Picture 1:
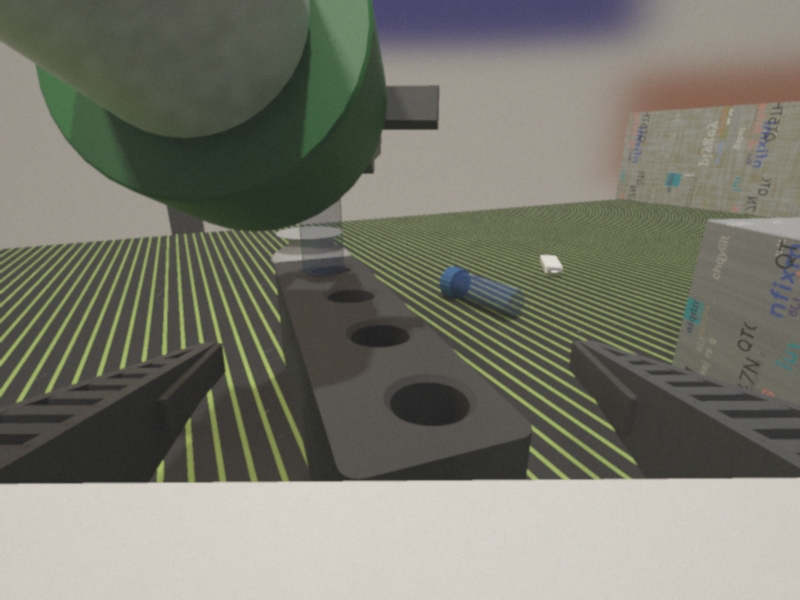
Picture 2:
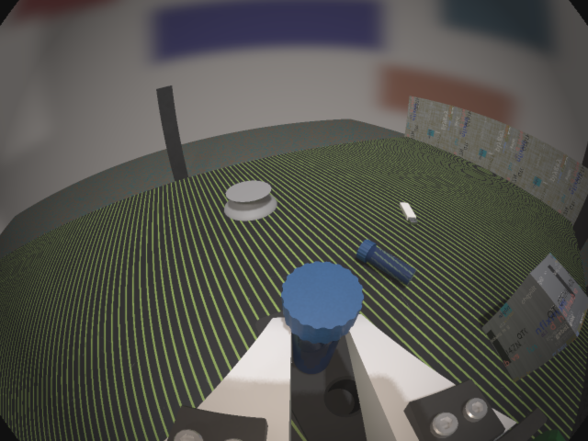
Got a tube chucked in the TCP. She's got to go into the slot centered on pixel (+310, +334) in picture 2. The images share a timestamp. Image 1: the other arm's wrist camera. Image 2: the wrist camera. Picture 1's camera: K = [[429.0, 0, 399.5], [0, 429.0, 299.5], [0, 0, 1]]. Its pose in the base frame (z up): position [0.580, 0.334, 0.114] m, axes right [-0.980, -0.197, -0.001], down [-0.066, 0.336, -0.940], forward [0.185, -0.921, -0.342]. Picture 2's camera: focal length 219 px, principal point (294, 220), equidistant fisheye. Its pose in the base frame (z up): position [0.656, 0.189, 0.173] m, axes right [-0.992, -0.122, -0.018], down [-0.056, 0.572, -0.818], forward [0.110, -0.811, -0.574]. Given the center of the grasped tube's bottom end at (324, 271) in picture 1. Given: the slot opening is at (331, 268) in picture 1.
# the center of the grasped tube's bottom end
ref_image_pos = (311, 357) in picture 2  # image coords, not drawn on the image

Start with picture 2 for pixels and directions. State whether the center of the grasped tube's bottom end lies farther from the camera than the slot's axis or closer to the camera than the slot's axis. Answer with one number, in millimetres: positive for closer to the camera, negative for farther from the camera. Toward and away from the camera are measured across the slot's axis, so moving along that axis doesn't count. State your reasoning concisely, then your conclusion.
Picture 2: tip at (311, 357), slot at (310, 334)
Picture 1: tip at (324, 271), slot at (331, 268)
Let g be the gap along the axis, d the offset away from picture 2's camera, and s the offset to the right in picture 2
s ≈ 2.5 mm
In picture 2 it looks -12.8 mm out along the axis: 0.43 g + 0.9 d - 0.02 s = -12.8
In picture 1 it looks -1.2 mm out along the axis: 0.96 g + 0.25 d - 0.1 s = -1.2
Solving: g = 3.1 mm, d = -15.6 mm
So: 15.6

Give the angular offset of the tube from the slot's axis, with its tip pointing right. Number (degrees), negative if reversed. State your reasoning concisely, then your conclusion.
Tip at (311, 357)
50 mm back along its center line: (319, 314)
If it were straight, that would be at (318, 310)
The difference has a component of 1.2 px right
At about 2.94 px/mm, that's 1.2 / 2.94 = 0.4 mm
Its back end leans asin(0.4 / 50) = 0° that way
So: 0

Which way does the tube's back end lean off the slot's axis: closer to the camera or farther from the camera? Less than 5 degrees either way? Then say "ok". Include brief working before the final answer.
If it were straight, the tube would be seen about 19° from end-on
It's seen about 17° from end-on
Its back end leans 19 - 17 = 2° closer to the camera, so its tip points farther from the camera
So: ok
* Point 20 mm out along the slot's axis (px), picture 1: (329, 229)
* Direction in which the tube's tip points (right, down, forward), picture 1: [0.00, 0.93, 0.37]
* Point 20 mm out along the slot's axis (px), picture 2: (311, 318)
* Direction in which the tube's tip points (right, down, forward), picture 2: [0.01, 0.80, 0.60]
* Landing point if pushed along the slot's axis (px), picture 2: (311, 359)
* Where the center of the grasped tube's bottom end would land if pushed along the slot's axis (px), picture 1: (324, 277)

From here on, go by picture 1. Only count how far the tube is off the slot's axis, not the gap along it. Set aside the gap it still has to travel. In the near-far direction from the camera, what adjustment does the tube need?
Move it farther from the camera.

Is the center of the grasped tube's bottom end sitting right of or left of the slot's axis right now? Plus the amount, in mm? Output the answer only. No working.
Left, 3.7 mm

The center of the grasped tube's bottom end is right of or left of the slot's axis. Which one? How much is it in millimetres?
Left, 3.7 mm
